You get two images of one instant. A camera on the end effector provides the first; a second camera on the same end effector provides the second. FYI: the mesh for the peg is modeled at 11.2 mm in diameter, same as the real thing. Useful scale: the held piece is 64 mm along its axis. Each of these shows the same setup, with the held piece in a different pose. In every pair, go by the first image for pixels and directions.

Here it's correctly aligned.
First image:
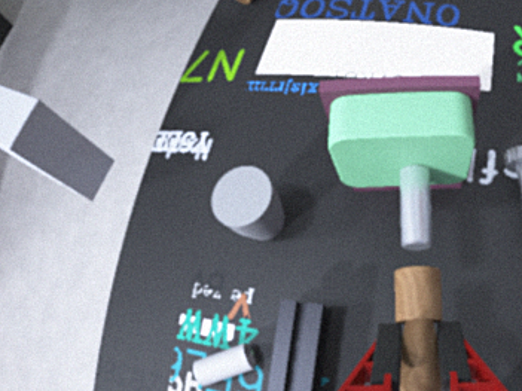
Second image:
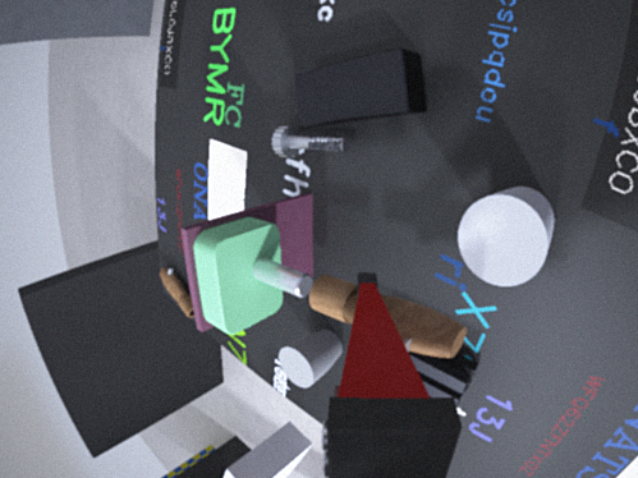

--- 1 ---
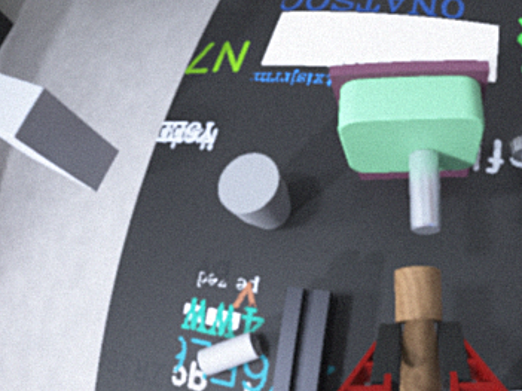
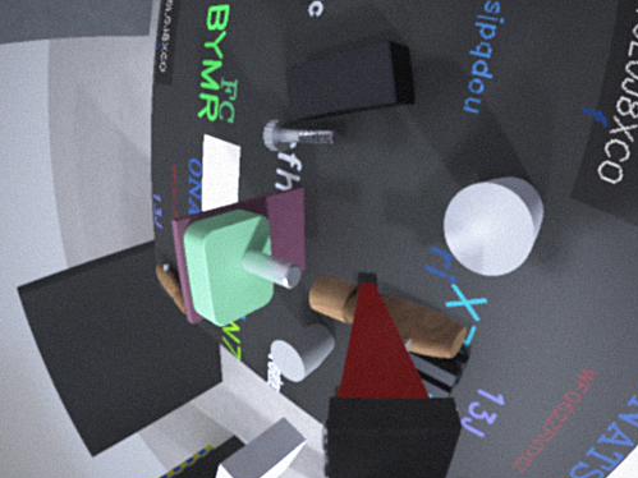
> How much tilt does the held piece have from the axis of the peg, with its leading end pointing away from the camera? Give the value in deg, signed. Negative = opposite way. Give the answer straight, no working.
0

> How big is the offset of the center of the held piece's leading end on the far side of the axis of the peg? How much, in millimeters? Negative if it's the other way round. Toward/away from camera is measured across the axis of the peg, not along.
2

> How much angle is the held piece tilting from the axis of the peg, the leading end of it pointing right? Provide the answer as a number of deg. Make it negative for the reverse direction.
0

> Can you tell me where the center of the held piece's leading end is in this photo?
[417, 271]

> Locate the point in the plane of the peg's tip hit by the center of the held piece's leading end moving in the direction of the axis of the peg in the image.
[416, 232]

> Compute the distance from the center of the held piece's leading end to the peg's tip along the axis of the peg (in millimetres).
15

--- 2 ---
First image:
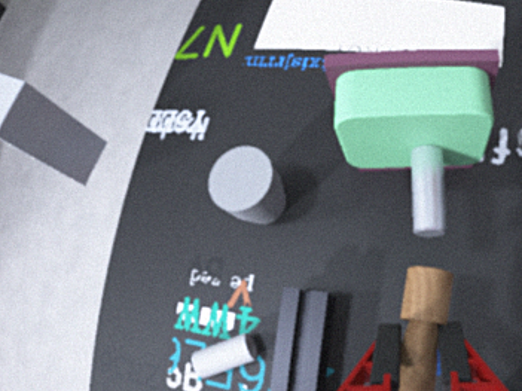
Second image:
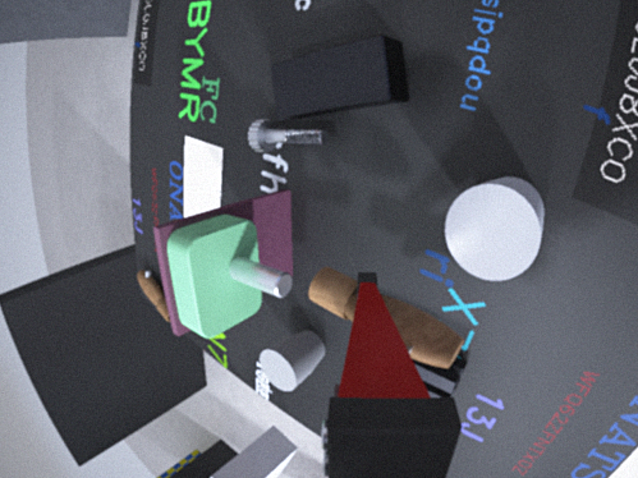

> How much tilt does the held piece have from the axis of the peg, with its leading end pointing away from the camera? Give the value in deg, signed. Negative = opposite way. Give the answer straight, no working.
1

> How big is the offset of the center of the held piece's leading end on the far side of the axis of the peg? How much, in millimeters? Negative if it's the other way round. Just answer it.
10

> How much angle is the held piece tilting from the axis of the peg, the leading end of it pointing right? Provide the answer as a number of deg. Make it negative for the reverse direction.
10

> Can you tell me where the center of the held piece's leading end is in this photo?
[430, 271]

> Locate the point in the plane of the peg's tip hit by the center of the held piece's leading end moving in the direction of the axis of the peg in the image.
[429, 240]

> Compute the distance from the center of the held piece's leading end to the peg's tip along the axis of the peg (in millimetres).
11
